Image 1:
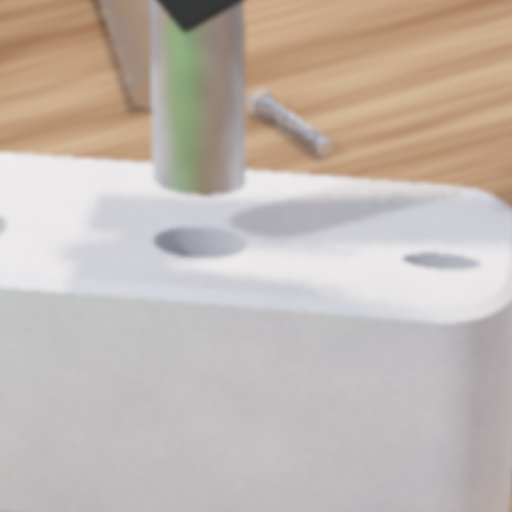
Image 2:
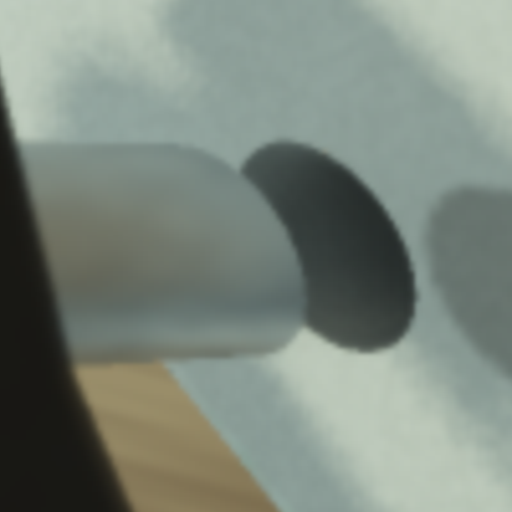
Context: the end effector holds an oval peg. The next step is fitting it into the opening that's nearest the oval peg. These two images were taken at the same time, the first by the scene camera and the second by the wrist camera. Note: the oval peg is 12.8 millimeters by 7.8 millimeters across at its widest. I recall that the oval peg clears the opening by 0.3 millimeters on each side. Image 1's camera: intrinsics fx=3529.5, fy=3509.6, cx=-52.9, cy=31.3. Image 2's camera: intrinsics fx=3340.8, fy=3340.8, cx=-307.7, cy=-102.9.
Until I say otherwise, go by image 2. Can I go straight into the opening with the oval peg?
Yes. It's lined up and straight, so slide it straight in.
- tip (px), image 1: (199, 180)
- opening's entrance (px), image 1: (200, 242)
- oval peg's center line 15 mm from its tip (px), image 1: (198, 87)
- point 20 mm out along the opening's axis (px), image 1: (198, 120)
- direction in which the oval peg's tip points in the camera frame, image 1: [0.05, 0.87, 0.49]
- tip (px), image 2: (216, 248)
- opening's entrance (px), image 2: (323, 245)
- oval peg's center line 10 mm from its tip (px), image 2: (101, 250)
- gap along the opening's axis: 10 mm
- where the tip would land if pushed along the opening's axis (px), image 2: (323, 246)
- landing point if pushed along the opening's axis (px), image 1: (200, 242)
